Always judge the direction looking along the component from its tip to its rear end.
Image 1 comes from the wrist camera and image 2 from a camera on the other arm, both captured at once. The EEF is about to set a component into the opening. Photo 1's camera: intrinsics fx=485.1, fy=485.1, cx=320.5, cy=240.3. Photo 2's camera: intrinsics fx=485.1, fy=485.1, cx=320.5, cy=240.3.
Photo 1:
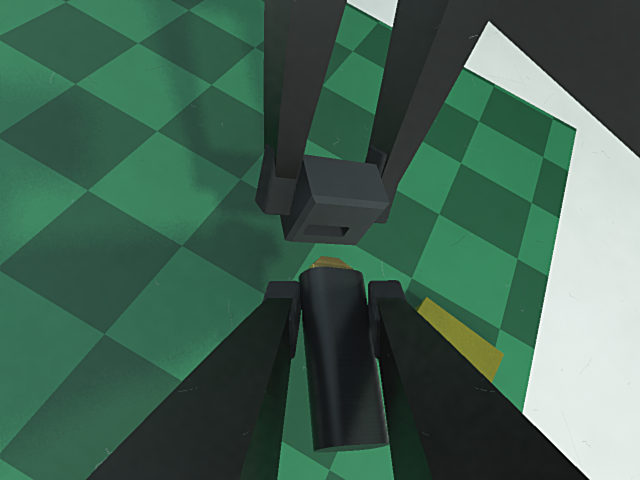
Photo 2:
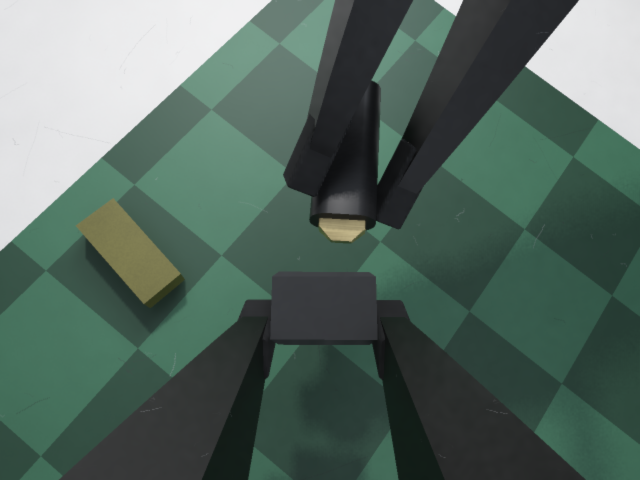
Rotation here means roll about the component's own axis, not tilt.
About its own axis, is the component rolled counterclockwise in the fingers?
yes
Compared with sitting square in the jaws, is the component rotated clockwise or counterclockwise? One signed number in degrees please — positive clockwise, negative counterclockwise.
-27
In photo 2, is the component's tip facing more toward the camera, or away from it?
toward
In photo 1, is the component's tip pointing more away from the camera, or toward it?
away
